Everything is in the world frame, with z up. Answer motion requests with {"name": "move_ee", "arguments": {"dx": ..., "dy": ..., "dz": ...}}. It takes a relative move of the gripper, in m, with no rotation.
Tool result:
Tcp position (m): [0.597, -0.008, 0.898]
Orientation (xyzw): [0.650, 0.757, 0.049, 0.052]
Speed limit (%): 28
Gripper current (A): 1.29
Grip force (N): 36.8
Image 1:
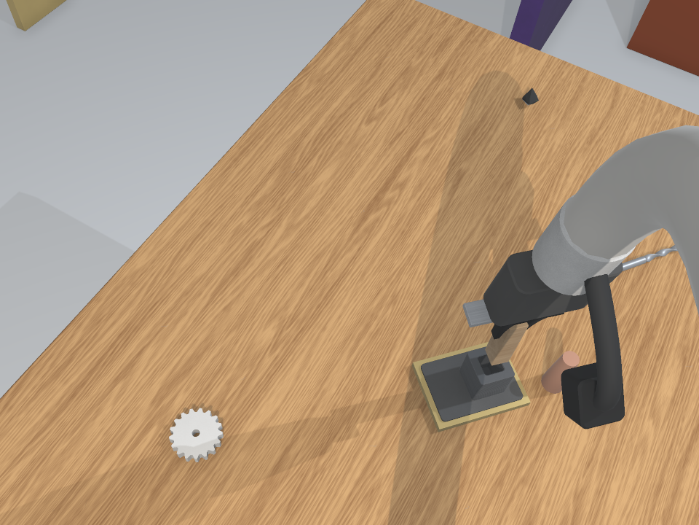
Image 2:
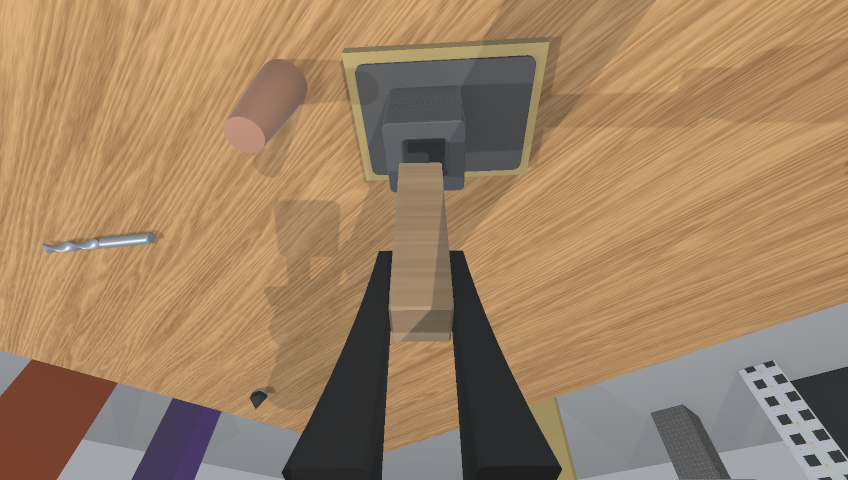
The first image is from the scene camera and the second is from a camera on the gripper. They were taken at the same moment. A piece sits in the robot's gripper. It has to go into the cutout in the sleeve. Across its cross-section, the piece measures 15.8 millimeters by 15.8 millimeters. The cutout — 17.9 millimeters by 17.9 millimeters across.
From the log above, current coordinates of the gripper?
[0.597, -0.008, 0.898]
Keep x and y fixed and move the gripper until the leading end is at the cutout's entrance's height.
{"name": "move_ee", "arguments": {"dx": 0.000, "dy": 0.000, "dz": -0.013}}
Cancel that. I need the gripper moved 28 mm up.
{"name": "move_ee", "arguments": {"dx": 0.000, "dy": 0.000, "dz": 0.028}}
